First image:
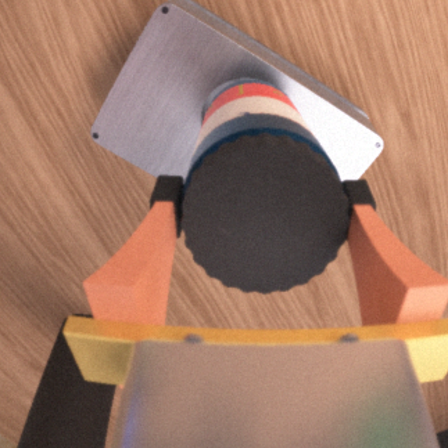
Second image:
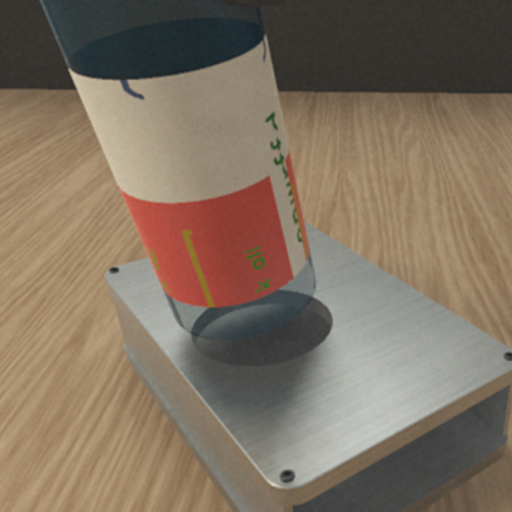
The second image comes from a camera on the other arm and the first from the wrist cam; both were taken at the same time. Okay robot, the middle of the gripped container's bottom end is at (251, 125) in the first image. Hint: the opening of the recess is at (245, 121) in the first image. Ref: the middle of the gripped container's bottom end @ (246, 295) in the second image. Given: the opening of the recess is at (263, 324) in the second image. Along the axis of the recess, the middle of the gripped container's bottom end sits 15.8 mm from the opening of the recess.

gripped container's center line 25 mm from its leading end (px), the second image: (230, 244)

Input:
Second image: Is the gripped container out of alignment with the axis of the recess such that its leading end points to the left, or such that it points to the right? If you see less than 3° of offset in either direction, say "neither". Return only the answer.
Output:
right

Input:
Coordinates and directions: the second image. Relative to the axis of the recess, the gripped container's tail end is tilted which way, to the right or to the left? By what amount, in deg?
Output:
7° left
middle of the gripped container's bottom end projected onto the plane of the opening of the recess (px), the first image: (251, 115)
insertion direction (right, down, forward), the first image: [-0.04, -0.40, 0.92]
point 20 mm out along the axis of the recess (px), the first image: (245, 134)

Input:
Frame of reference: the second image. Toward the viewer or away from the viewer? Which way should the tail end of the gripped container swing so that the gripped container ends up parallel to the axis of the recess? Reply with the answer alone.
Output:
away

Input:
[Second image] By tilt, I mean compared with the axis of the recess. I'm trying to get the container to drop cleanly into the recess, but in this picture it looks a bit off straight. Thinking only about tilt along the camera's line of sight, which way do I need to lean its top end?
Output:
Away from the camera
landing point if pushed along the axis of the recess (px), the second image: (250, 327)
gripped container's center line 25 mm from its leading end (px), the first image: (252, 136)
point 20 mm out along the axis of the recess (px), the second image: (258, 283)
